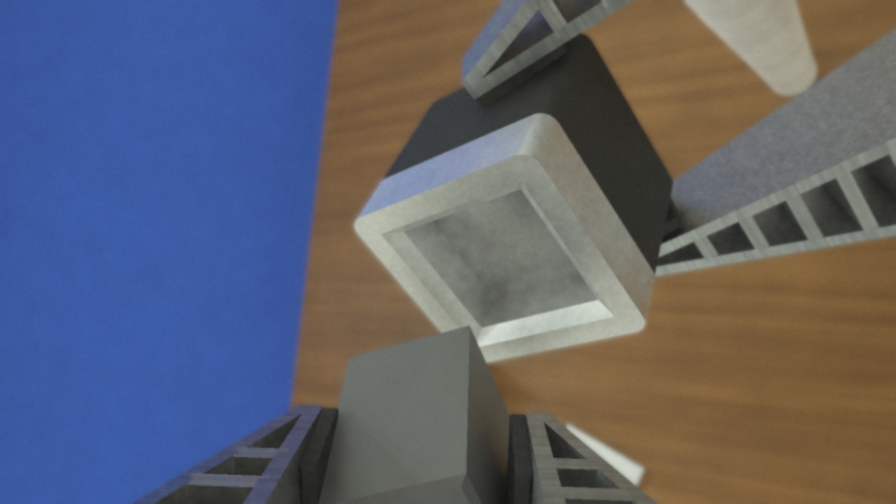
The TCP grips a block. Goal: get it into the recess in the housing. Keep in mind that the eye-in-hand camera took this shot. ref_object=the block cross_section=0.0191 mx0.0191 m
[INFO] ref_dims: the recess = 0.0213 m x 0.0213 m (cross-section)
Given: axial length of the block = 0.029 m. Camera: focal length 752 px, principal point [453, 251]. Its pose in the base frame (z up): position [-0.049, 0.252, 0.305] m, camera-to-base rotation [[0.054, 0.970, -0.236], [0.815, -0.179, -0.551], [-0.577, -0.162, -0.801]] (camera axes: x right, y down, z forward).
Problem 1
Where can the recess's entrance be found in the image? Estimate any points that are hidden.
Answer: [495, 274]

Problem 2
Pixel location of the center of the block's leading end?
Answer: [432, 383]

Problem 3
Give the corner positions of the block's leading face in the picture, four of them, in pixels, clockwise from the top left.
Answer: [358, 356], [465, 327], [502, 409], [401, 434]

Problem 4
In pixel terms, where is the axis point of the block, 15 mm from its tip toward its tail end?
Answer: [425, 458]

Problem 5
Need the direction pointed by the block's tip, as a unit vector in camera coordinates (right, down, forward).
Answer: [0.03, -0.54, 0.84]

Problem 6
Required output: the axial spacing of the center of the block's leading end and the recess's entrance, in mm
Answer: 9.2

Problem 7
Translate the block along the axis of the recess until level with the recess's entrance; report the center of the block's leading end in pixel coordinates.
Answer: [451, 339]

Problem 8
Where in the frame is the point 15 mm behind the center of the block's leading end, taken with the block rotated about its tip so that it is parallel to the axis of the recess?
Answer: [395, 466]

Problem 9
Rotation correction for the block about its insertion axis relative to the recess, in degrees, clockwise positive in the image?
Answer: -14

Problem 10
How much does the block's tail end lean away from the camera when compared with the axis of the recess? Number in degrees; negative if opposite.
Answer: -15

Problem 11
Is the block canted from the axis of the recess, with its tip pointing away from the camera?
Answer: Yes

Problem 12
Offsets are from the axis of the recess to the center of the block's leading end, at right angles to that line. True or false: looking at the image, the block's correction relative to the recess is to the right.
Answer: True

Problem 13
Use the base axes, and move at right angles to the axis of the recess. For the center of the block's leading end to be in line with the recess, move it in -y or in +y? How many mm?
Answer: 14.6 mm +y

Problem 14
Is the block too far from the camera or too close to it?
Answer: Too far from the camera, by 18.4 mm.

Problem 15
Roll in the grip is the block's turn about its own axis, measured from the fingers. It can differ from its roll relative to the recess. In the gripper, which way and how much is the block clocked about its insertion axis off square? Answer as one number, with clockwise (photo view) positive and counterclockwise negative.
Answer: -21°

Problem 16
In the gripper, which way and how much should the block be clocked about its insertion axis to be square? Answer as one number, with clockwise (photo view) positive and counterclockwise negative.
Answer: 21°

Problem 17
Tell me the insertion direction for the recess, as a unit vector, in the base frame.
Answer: [-0.78, 0.00, -0.63]

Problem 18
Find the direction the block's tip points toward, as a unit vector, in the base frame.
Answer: [-0.72, -0.34, -0.61]

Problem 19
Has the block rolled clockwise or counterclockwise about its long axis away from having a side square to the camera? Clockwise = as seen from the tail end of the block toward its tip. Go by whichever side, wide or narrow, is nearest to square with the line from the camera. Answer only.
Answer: Counterclockwise

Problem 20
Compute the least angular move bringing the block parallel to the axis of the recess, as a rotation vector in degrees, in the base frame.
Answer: [13, 1, -16]
